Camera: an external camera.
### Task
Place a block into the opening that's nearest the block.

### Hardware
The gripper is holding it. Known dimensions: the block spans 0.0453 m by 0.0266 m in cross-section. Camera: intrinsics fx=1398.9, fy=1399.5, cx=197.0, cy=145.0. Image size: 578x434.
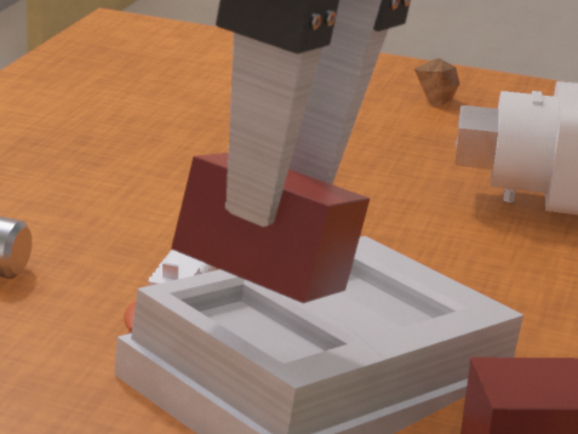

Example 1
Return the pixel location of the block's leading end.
(258, 270)
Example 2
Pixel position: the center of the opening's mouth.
(262, 316)
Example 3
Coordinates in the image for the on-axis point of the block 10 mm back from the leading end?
(266, 238)
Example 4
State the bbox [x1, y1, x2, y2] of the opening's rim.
[178, 278, 350, 359]
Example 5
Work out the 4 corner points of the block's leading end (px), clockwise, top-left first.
(170, 249), (217, 240), (345, 291), (303, 304)
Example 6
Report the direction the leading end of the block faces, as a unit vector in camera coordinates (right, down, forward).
[-0.23, 0.95, 0.19]
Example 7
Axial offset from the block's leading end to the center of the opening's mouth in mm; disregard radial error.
19.4 mm
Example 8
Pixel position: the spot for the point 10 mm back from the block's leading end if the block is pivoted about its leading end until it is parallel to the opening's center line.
(263, 239)
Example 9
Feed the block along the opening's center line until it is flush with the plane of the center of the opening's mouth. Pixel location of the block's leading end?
(248, 330)
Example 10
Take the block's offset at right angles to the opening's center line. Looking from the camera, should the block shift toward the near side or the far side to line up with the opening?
Far side
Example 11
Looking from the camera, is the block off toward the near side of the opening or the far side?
Near side
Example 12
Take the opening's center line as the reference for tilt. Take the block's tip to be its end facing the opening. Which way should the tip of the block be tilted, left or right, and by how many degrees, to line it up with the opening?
Right, 5.1 degrees
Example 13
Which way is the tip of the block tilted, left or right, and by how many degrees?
Left, 5.1 degrees
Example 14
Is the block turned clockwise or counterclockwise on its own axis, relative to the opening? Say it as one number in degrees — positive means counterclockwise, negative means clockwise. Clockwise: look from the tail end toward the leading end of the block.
15.3
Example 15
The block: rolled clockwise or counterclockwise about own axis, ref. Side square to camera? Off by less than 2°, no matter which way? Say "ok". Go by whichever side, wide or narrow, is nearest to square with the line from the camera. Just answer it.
Clockwise
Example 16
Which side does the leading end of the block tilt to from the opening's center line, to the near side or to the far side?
Near side
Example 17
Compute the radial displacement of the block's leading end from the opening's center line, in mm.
11.9 mm
